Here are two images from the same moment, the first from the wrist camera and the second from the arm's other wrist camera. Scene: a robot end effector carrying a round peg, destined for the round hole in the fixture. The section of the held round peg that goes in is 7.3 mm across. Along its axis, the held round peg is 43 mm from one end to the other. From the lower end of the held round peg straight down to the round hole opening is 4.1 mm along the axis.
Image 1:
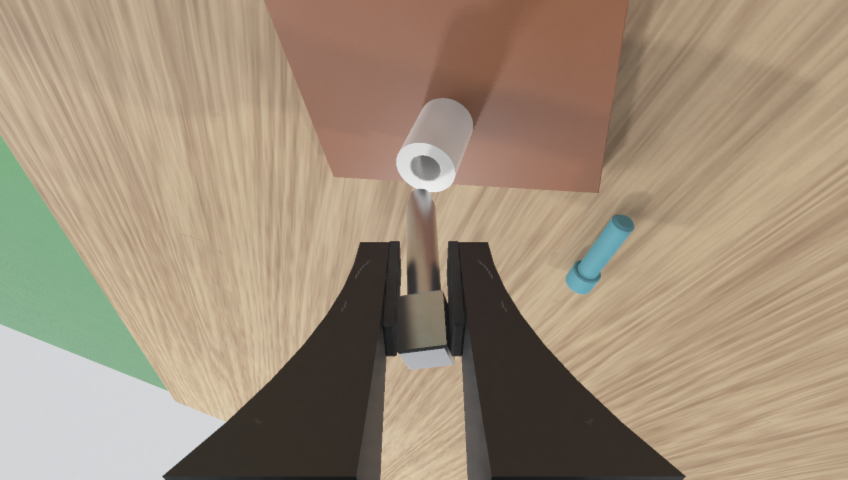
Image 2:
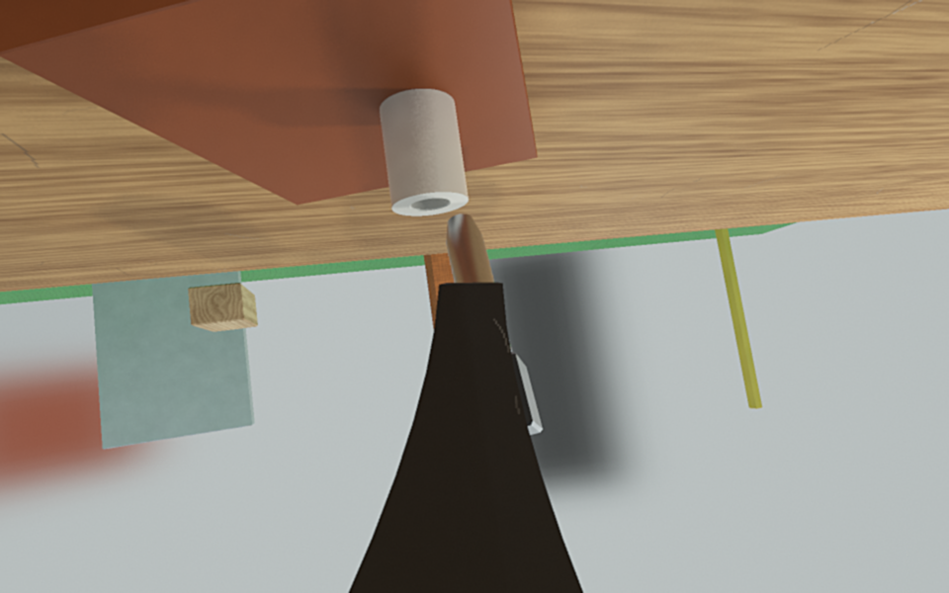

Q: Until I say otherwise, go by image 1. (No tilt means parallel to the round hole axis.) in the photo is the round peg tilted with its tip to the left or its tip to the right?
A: left
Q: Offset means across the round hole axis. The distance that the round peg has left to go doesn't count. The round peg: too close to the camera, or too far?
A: Too far
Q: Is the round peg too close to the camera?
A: No.
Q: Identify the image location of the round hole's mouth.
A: (425, 168)
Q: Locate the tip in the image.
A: (420, 195)
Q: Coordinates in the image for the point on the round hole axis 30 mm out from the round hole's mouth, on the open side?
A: (383, 260)
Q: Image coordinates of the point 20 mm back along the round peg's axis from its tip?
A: (422, 262)
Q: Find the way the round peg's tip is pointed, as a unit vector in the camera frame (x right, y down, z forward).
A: [-0.03, -0.80, 0.60]
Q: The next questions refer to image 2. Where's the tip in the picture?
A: (459, 221)
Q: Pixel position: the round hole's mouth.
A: (430, 204)
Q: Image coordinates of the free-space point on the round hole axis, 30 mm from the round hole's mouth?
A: (450, 355)
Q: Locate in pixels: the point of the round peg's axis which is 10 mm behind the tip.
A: (470, 265)
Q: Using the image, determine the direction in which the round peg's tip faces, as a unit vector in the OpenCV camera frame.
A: [-0.21, -0.89, 0.41]
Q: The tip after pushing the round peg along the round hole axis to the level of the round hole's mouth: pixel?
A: (457, 201)
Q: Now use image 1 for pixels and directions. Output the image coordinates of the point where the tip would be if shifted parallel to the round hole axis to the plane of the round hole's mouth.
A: (424, 184)
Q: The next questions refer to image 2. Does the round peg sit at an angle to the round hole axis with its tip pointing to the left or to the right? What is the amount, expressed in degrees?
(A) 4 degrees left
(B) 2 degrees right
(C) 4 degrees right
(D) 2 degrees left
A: A
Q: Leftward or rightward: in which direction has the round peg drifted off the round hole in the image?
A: Rightward
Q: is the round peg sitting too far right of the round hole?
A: yes
